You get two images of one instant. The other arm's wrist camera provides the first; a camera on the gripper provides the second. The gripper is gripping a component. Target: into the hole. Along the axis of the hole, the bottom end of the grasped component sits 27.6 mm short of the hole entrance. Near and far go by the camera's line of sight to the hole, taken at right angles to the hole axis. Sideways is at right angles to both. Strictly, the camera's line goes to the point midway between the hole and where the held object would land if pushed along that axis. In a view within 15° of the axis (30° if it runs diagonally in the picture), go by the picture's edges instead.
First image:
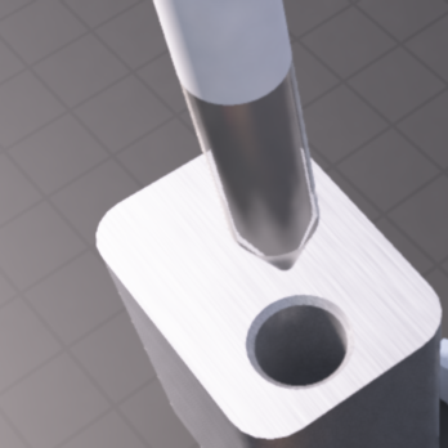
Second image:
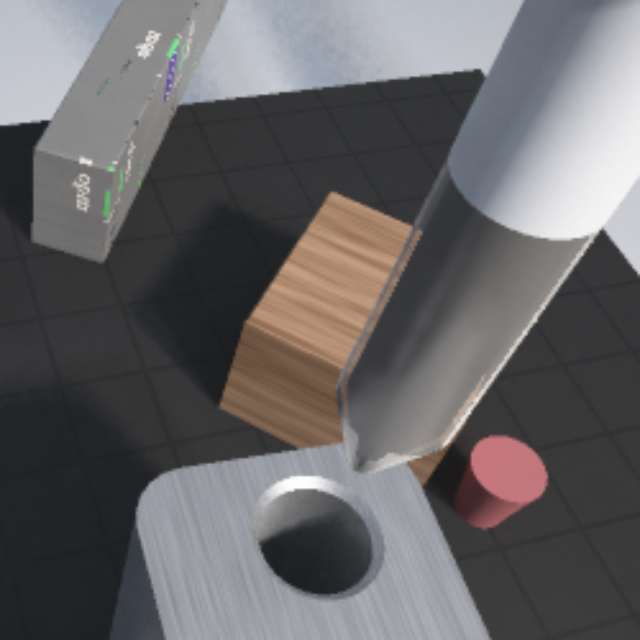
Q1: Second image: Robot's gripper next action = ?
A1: Shift the component 1.6 mm away from the camera. Then guide it straight in.
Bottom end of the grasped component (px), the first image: [284, 261]
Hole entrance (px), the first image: [300, 341]
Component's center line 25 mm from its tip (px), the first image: [264, 182]
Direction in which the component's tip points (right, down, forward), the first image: [0.03, 0.43, 0.90]
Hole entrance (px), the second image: [317, 535]
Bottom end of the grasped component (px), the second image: [362, 461]
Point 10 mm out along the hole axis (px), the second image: [332, 508]
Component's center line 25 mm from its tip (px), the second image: [423, 358]
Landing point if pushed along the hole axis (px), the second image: [315, 544]
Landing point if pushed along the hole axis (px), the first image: [299, 334]

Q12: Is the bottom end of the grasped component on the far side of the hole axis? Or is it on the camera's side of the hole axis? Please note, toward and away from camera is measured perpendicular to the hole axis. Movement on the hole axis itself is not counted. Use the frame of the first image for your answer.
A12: Far side

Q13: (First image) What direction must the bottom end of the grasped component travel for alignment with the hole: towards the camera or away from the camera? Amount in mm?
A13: 1.7 mm towards
